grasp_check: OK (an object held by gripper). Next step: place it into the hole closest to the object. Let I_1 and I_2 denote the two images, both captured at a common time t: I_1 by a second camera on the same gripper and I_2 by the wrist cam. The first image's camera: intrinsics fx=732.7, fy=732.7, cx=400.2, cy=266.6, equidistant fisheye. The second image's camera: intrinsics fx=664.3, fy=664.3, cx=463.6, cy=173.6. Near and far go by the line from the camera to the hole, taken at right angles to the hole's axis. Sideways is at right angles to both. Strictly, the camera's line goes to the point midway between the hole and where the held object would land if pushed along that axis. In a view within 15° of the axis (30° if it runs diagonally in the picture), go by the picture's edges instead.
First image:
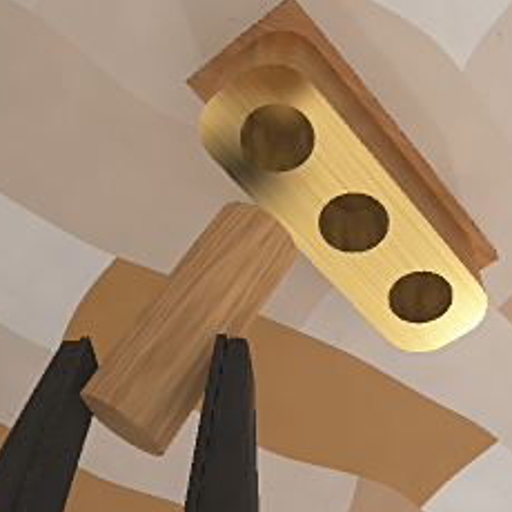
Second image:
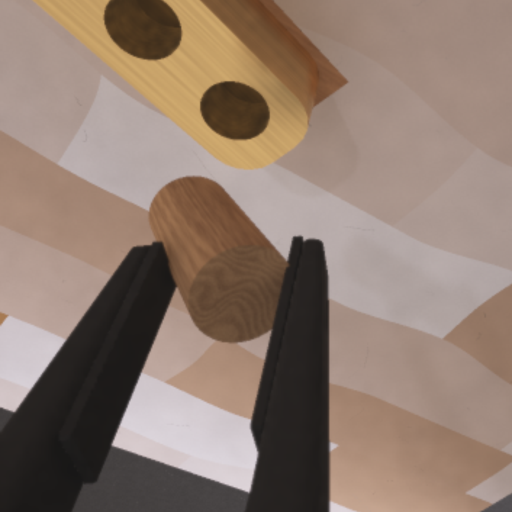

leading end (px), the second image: (191,213)
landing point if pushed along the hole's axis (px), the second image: (235,112)
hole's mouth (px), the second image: (235,111)
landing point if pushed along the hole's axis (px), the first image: (276,137)
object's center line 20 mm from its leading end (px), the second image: (212,245)
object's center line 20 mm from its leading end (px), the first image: (197,317)
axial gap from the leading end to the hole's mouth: 42.7 mm

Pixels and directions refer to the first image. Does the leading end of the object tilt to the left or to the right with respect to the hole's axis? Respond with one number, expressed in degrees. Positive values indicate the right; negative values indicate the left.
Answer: 23

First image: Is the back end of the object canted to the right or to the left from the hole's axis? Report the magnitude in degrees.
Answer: left, 23 degrees
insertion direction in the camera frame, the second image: [-0.06, -0.57, 0.82]

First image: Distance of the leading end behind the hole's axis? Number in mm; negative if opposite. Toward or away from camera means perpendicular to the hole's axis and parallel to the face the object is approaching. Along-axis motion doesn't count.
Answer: -0.3

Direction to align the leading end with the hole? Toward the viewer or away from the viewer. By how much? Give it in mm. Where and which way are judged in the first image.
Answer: away, 0.3 mm
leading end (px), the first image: (257,235)
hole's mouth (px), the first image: (277,138)

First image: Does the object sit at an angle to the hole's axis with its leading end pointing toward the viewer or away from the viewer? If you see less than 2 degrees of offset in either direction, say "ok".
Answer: toward
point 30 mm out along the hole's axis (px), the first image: (265,202)
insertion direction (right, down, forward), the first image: [-0.06, -0.57, 0.82]
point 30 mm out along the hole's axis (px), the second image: (206,177)

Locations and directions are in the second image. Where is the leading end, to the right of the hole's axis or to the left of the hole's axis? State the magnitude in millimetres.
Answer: right, 0.3 mm

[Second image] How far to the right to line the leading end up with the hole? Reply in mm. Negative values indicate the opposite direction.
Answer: -0.3
